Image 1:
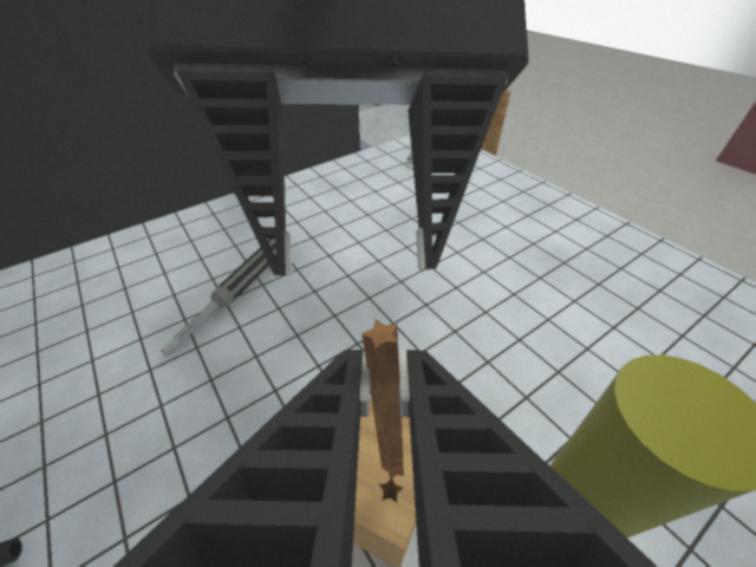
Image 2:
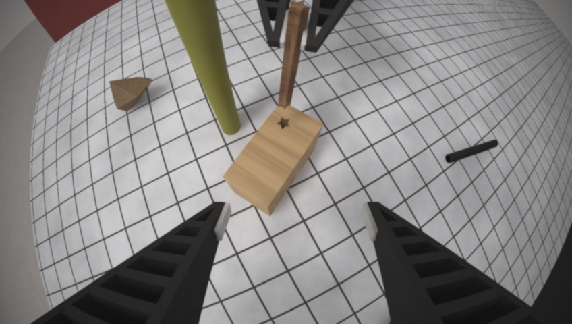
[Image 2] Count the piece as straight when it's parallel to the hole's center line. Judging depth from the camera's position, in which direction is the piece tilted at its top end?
Toward the camera's position
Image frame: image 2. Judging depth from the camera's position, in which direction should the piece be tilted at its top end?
Away from the camera's position
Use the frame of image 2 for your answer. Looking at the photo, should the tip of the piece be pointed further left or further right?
It should be pointed further right.
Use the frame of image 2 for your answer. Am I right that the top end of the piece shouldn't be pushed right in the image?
Yes
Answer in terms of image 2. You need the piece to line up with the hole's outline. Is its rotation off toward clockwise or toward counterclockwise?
It's off toward counterclockwise.
